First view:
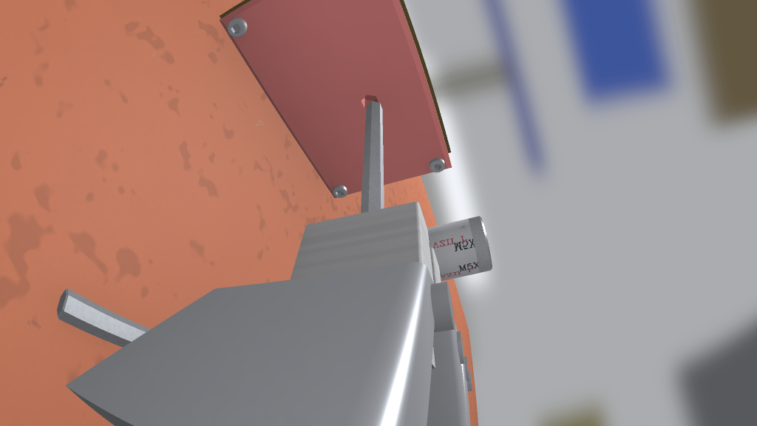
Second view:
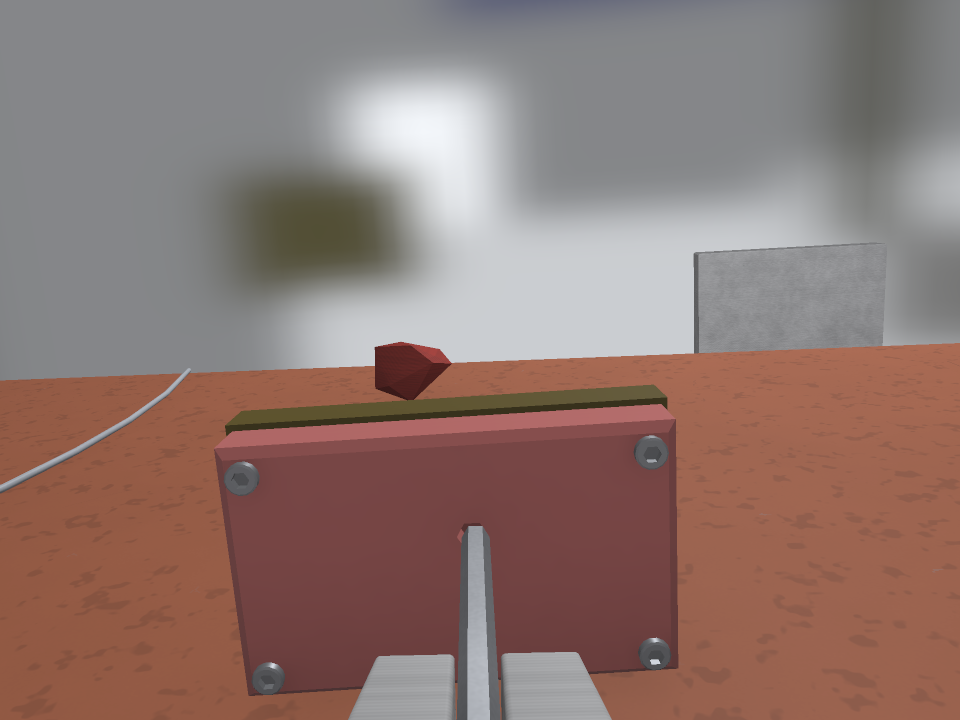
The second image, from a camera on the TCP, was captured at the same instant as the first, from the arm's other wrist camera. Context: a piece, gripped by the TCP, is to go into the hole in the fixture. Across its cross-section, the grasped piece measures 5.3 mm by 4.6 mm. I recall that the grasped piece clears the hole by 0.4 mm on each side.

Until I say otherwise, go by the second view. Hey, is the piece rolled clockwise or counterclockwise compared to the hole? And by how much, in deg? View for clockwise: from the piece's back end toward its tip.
3 degrees clockwise

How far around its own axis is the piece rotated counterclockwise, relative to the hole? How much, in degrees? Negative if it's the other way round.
-3

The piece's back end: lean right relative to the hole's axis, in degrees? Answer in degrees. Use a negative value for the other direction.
0

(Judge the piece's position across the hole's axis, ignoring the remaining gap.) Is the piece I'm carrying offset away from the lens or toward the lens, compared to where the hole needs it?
It's offset toward the lens.

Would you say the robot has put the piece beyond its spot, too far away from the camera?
No

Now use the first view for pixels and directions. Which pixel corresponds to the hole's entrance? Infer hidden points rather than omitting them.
[370, 102]

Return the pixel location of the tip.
[374, 107]

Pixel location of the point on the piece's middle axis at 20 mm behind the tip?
[373, 142]

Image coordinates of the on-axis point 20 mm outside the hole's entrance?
[368, 135]

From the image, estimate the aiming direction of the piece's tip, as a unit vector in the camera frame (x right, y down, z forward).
[0.00, -0.75, 0.66]

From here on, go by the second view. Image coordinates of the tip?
[475, 536]

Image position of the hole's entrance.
[472, 536]

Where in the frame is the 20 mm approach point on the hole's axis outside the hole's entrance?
[473, 587]

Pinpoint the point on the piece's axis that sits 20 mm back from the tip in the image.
[476, 589]

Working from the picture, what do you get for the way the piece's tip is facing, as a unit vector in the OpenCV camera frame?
[-0.01, -0.20, 0.98]

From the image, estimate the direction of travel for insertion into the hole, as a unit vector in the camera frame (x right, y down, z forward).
[-0.01, -0.20, 0.98]

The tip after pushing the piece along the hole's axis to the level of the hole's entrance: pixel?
[475, 529]

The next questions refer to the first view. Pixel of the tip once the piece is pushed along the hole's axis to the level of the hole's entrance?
[374, 102]
